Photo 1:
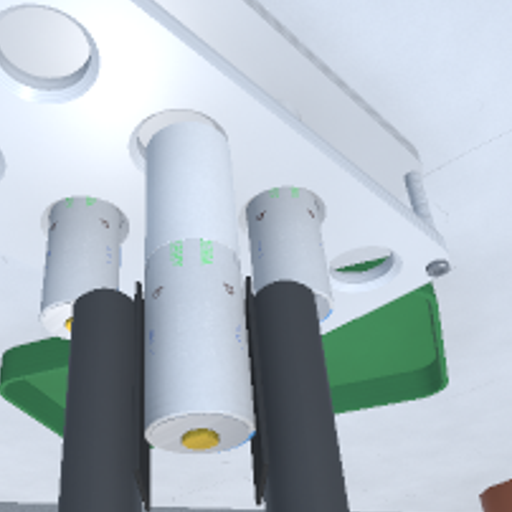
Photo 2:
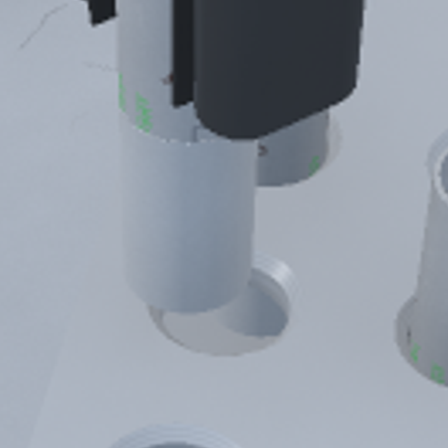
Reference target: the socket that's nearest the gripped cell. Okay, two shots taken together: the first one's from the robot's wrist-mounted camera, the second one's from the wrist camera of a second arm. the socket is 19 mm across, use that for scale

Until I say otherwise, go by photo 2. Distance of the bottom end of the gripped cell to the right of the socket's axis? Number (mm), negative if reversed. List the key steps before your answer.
Leading end at [187, 269], socket at [225, 299]
Gap along the axis ≈ 7.0 mm
Pushed straight in, it lands at [187, 304]
Its miss has a component of 38.1 px left
Scale that way ≈ 6.88 px/mm
Offset = 38.1 / 6.88 = 5.5 mm
Answer: -5.5
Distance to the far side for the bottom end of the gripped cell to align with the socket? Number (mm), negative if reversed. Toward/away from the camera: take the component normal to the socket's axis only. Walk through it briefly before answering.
Photo 2: leading end at [187, 269], socket at [225, 299]
Photo 1: leading end at [187, 153], socket at [178, 148]
Let g be the gap along the axis, d the offset away from photo 2's camera, and s the offset to the right in photo 2
s ≈ -5.5 mm
In photo 2 it looks 4.0 mm out along the axis: 0.71 g + 0.71 d + 0.01 s = 4.0
In photo 1 it looks 2.0 mm across the axis (right is positive): 0.84 d - 0.55 s = 2.0
Solving: g = 6.9 mm, d = -1.2 mm
Answer: +1.2
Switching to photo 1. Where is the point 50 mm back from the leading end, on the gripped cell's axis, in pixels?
[196, 355]
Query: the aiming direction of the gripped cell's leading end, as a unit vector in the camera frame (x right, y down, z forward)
[-0.05, -0.84, 0.54]
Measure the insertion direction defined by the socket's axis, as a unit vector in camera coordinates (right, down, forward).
[-0.05, -0.84, 0.54]
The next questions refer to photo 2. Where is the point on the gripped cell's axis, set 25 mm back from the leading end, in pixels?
[188, 131]
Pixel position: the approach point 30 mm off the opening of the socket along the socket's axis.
[230, 137]
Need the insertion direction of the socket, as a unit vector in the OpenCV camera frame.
[0.03, 0.59, 0.80]
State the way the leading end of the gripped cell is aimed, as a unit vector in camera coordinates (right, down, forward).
[0.03, 0.59, 0.80]
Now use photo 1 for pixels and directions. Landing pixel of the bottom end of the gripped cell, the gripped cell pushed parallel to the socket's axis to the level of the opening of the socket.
[187, 130]
